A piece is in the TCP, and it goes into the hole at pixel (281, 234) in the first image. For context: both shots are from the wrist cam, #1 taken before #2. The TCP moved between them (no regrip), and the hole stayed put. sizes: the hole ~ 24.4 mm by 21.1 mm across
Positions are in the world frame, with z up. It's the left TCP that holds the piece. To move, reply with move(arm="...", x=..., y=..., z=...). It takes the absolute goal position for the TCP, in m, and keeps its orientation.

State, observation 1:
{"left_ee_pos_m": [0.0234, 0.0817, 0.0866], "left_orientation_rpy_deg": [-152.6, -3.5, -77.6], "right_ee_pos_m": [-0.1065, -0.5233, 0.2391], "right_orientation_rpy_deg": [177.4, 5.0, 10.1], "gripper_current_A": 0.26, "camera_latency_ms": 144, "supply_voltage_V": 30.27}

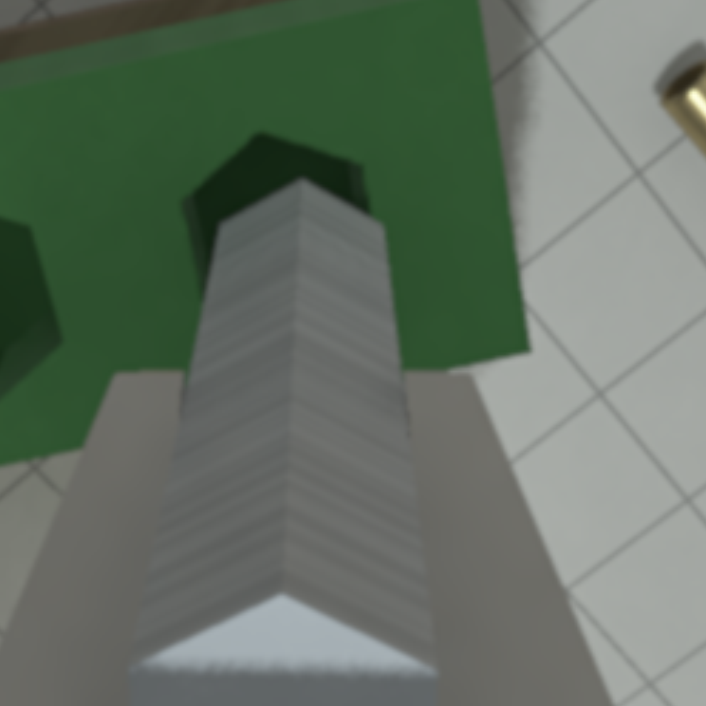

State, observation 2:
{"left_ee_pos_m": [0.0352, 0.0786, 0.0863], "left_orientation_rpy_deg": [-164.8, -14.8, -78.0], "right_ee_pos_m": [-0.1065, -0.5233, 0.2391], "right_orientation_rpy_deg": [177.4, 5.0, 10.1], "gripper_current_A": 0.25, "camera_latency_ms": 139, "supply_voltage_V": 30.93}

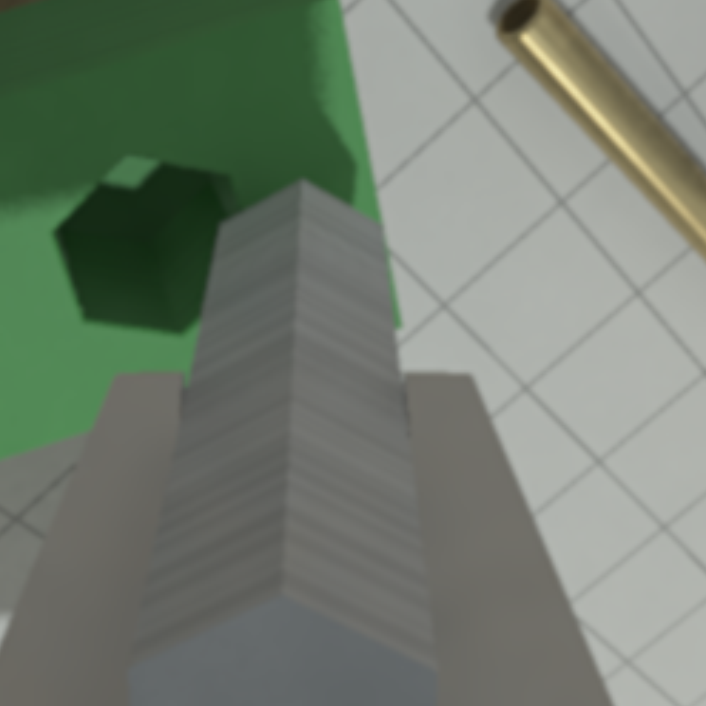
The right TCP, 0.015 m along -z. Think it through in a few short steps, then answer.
Now at [-0.1065, -0.5233, 0.2391]
Move by [0.0000, 0.0000, -0.0150]
x: -0.1065 + 0.0000 = -0.1065
y: -0.5233 + 0.0000 = -0.5233
z: 0.2391 - 0.0150 = 0.2241
So: move(arm="right", x=-0.1065, y=-0.5233, z=0.2241)
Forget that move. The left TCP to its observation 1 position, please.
move(arm="left", x=0.0234, y=0.0817, z=0.0866)
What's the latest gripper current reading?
0.25 A
